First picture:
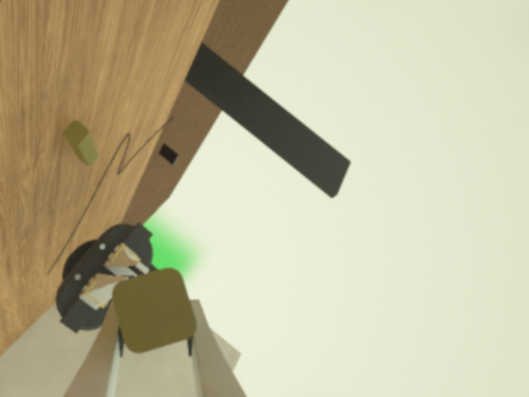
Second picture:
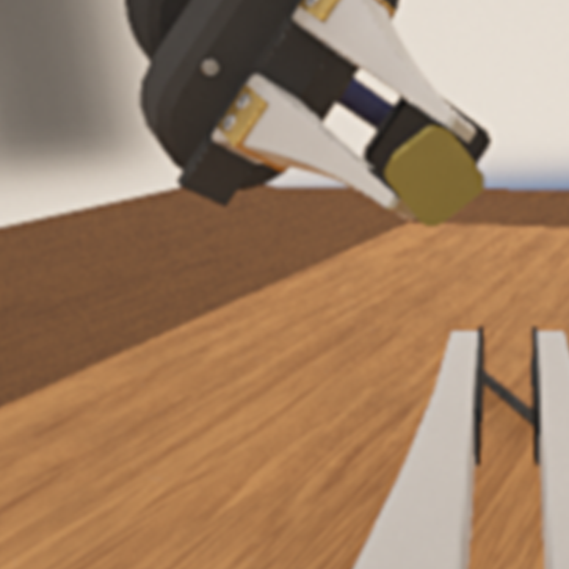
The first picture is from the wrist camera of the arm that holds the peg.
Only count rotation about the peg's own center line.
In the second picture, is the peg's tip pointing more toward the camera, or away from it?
toward

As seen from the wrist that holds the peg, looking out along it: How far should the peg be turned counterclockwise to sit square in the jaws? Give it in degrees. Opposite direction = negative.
-16.5

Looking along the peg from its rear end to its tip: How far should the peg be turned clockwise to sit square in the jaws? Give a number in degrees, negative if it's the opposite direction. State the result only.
16.5
